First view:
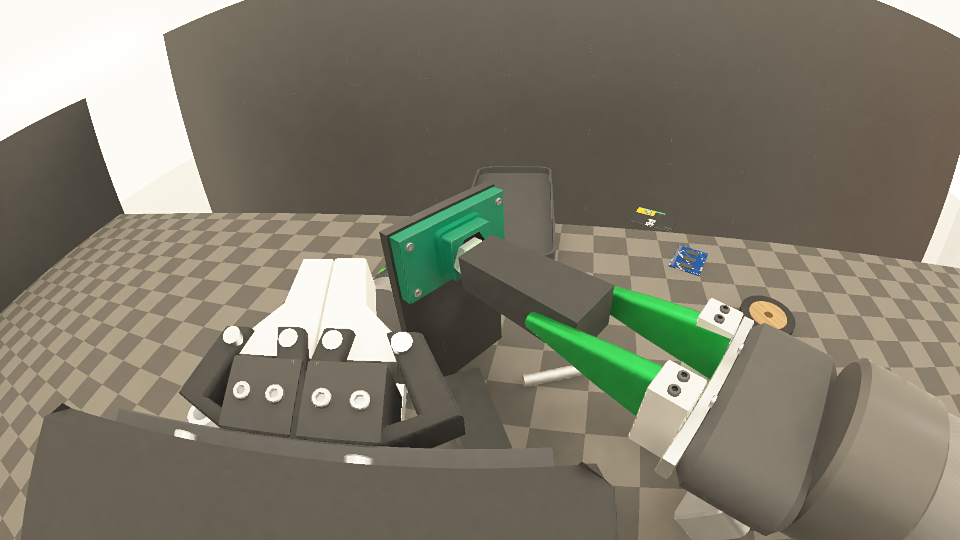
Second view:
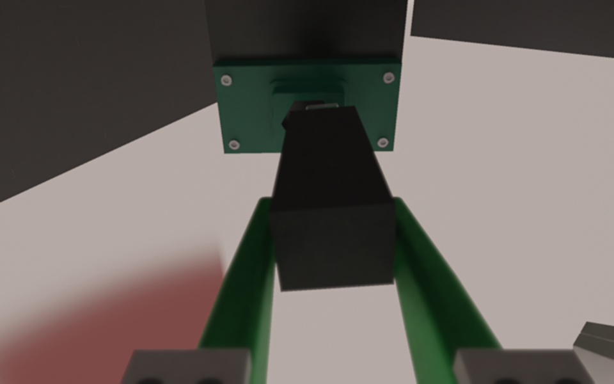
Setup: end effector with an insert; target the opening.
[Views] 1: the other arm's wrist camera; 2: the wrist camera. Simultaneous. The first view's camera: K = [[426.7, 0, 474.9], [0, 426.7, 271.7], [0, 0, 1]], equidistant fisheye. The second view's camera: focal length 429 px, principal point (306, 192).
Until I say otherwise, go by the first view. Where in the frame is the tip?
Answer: (468, 256)
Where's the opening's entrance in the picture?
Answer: (473, 251)
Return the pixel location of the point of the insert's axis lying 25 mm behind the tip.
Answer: (502, 274)
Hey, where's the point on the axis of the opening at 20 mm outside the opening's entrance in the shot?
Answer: (499, 263)
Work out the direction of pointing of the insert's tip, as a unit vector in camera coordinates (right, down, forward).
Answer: [-0.70, -0.39, 0.59]
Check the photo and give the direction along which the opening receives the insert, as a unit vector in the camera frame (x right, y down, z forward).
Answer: [-0.70, -0.36, 0.61]
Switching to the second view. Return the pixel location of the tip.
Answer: (323, 126)
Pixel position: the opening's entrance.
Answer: (308, 123)
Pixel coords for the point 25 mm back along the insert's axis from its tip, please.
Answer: (325, 153)
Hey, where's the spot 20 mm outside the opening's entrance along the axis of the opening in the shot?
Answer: (309, 145)
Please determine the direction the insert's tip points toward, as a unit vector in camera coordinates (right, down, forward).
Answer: [0.00, -0.51, 0.86]
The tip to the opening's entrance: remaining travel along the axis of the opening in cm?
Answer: 0.24 cm
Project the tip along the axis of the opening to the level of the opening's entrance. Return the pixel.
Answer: (323, 124)
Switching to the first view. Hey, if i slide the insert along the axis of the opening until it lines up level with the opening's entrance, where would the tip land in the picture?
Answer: (465, 255)
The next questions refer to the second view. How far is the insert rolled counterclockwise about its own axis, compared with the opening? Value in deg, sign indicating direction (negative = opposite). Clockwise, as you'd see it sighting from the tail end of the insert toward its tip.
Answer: 4
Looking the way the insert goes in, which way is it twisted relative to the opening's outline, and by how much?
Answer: Counterclockwise, 4°
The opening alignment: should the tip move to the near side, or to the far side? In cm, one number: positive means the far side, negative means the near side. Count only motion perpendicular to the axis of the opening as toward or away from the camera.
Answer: -0.07
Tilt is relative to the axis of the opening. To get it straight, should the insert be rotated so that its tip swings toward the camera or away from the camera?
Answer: Toward the camera
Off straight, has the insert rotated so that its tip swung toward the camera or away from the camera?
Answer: Away from the camera
